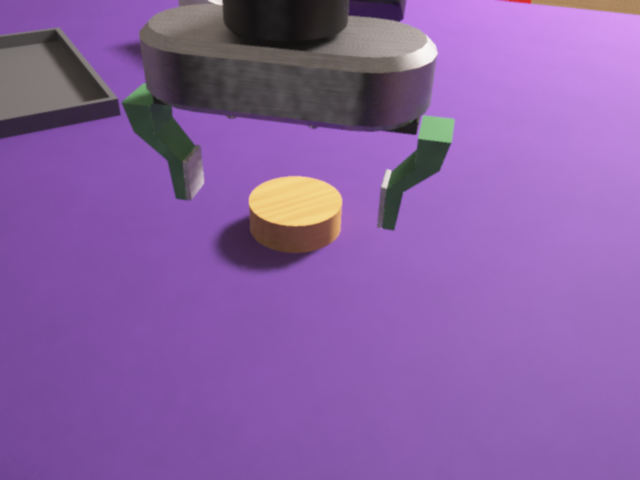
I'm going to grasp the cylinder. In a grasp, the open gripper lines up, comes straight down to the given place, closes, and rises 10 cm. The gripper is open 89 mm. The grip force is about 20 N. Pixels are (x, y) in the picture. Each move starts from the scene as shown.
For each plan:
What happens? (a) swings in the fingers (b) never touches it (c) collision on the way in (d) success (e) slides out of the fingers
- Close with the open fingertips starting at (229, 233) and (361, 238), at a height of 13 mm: e
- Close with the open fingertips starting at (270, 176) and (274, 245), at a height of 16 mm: d
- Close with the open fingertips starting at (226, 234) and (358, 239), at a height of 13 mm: e
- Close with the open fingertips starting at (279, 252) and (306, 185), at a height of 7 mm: d
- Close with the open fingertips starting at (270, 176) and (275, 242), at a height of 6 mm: c
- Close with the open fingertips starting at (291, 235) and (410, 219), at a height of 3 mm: c
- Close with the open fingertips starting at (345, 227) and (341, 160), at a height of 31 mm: b
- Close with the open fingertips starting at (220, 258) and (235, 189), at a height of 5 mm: b
